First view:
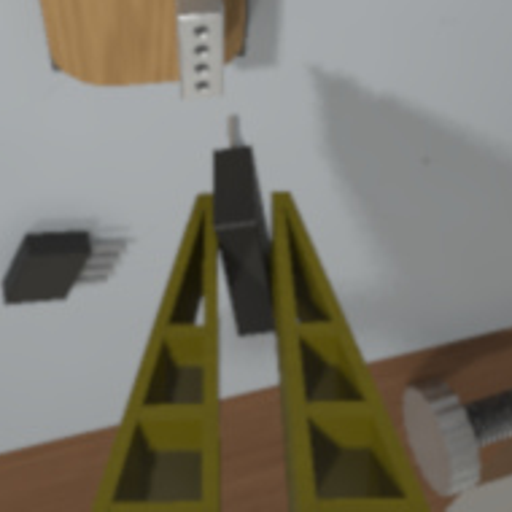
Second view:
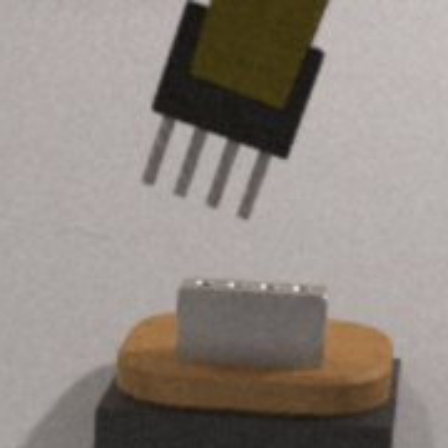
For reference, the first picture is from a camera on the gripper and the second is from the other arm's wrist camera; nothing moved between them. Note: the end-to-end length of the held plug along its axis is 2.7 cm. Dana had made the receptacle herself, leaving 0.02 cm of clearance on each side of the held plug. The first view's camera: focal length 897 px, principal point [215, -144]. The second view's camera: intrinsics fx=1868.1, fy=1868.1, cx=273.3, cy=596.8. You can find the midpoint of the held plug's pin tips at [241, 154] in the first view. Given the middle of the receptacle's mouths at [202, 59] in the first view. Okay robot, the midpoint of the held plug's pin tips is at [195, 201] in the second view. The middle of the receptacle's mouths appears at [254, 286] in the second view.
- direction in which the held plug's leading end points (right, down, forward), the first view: [-0.01, -0.37, 0.93]
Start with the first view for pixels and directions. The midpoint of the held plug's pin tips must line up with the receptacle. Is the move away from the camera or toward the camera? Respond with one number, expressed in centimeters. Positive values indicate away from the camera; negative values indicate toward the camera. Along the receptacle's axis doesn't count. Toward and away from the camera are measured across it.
-0.93
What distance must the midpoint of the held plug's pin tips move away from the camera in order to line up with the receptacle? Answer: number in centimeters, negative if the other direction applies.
-0.93
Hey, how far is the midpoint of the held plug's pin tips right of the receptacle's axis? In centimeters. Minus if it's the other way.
0.47
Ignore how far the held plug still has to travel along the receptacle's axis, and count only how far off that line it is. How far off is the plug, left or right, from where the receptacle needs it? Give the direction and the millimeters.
4.7 mm right
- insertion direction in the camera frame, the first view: [-0.10, -0.63, 0.77]
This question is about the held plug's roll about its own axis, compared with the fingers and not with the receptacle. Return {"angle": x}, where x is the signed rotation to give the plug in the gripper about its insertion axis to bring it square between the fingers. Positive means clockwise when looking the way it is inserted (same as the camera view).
{"angle": 8.8}
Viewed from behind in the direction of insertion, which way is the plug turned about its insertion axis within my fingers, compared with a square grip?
Anticlockwise
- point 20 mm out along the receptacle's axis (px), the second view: [258, 156]
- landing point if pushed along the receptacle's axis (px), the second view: [193, 291]
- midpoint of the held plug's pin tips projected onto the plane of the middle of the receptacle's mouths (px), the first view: [231, 88]
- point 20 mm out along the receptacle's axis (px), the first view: [212, 160]
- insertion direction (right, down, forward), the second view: [-0.04, 0.92, 0.39]
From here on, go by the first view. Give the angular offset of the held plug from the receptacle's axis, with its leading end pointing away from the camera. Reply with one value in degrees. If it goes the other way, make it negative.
17.8
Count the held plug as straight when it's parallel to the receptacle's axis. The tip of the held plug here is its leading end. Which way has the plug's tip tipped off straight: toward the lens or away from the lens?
Away from the lens, by 17.8°.
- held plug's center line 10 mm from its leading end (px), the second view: [217, 137]
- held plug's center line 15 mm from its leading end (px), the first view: [244, 219]
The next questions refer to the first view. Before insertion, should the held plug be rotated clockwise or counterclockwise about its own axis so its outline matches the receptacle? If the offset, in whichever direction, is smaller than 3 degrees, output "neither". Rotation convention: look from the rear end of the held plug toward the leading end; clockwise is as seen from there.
clockwise
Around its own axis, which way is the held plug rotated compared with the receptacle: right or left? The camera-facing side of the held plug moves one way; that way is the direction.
left
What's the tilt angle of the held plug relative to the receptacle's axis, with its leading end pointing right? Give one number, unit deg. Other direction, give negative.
3.7
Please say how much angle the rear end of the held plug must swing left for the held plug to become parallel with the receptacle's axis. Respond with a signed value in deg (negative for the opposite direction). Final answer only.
-3.7
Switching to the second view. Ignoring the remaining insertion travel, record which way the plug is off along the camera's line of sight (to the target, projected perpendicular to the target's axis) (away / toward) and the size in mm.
Toward, 4.4 mm
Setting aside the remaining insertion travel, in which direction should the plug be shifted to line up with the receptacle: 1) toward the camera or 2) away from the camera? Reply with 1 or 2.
2
